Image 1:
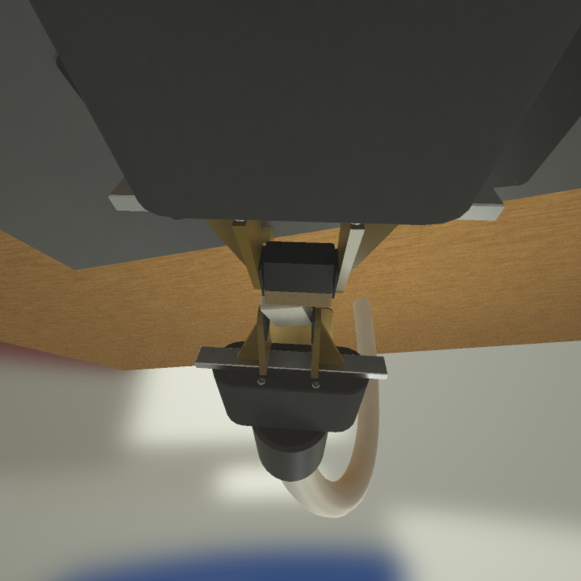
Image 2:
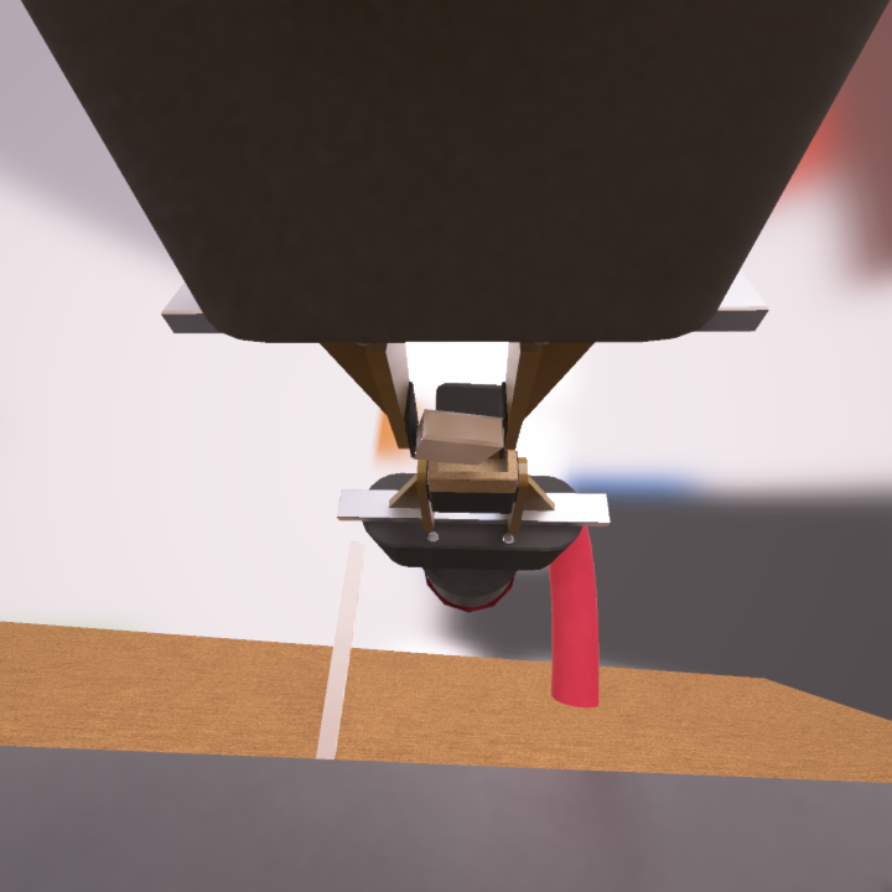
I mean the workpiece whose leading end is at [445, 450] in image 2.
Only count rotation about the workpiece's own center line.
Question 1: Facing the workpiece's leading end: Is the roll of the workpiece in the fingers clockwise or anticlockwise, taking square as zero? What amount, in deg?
2.7° anticlockwise
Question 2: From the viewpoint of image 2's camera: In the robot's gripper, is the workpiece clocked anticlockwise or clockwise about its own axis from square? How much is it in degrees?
2.7° clockwise
